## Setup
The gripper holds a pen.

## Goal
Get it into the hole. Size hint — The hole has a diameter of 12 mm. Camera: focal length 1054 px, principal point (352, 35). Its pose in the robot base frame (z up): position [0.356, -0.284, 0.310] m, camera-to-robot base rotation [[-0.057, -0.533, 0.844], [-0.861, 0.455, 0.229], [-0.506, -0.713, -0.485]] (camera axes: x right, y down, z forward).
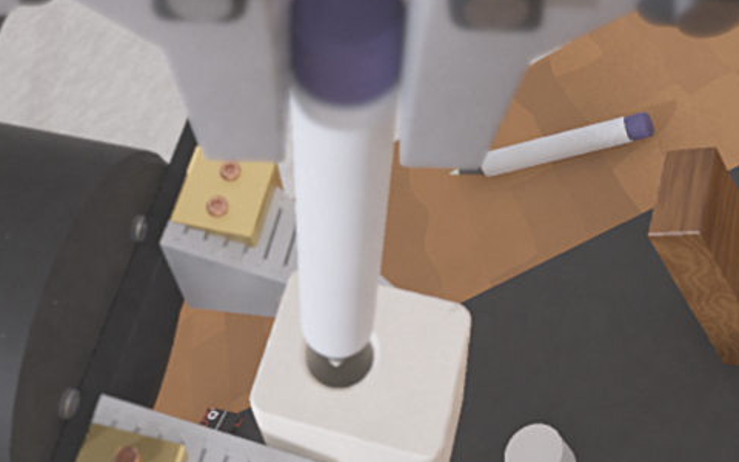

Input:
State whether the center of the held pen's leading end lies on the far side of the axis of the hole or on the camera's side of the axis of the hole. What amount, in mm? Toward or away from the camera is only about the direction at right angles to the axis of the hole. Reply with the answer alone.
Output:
3.6 mm to the camera's side

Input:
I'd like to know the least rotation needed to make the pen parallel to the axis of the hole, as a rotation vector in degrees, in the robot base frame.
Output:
[-4, 2, -1]

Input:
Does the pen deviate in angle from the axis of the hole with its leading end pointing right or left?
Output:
left

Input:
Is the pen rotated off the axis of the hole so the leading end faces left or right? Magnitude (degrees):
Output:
4° left

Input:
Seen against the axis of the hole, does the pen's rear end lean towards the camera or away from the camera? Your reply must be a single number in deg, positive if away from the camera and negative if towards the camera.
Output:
-2

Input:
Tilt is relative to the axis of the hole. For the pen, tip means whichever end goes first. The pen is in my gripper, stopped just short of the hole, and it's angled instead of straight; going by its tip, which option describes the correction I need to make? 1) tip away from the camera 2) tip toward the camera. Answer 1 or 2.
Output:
2

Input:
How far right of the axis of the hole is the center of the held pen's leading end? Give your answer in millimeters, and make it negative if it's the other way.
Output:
-0.8

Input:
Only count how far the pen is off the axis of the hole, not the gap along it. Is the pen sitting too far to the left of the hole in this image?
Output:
Yes

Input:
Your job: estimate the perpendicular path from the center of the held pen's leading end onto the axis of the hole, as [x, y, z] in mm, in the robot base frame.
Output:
[3.5, -1.0, 0.9]

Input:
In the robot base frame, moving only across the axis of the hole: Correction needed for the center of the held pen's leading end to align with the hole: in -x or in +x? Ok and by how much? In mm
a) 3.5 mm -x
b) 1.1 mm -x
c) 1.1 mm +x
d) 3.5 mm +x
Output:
d

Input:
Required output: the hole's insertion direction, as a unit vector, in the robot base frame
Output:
[0.35, 0.42, -0.84]

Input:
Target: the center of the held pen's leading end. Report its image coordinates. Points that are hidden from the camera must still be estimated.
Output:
(336, 362)

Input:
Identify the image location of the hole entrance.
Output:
(339, 352)

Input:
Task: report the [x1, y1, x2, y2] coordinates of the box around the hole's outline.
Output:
[304, 318, 374, 387]

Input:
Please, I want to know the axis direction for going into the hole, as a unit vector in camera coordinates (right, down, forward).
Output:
[0.05, 0.60, 0.80]

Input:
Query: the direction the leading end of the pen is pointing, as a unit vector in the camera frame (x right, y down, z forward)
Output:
[-0.02, 0.59, 0.81]

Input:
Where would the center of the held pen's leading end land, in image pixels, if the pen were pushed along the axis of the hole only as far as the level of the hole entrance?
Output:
(338, 373)

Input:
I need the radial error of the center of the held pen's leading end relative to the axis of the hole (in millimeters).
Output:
3.7
